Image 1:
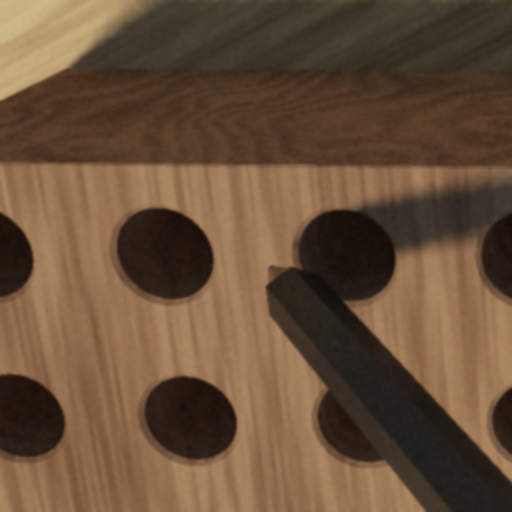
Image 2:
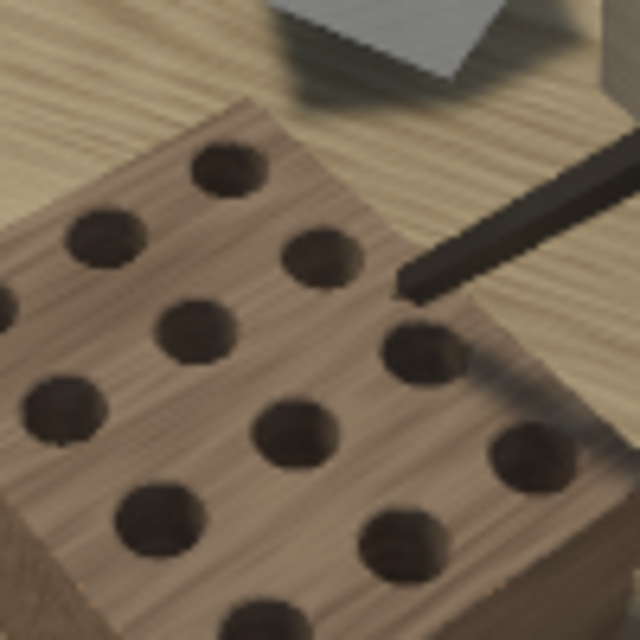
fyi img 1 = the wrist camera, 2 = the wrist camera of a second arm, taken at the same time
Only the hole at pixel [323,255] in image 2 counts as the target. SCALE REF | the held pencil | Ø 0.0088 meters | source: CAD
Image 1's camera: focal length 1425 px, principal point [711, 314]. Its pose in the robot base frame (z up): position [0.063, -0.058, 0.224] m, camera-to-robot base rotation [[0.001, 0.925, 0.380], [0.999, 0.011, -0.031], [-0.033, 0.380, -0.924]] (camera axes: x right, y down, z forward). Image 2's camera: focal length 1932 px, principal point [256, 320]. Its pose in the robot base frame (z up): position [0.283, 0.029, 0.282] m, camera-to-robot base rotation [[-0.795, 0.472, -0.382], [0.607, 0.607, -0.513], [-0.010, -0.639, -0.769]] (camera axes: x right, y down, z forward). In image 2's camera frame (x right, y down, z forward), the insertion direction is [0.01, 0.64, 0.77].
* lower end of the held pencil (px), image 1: [271, 268]
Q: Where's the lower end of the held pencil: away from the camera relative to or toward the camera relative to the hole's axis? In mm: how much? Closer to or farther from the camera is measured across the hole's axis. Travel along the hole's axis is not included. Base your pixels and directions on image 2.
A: 14 mm toward
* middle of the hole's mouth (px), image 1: [163, 255]
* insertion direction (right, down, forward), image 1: [0.03, -0.38, 0.92]
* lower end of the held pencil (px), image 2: [392, 296]
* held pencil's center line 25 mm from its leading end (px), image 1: [322, 328]
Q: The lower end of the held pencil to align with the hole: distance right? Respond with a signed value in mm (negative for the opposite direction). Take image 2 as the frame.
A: -12
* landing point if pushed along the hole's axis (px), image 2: [390, 317]
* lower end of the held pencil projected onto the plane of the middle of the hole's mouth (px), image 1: [282, 255]
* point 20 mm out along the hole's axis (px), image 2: [325, 177]
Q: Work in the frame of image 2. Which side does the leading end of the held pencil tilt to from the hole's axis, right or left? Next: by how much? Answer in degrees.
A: 20° left
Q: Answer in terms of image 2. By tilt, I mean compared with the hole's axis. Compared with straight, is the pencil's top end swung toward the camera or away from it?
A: The top end is swung toward the camera.
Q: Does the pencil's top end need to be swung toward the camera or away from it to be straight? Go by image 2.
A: The top end needs to be swung away from the camera.
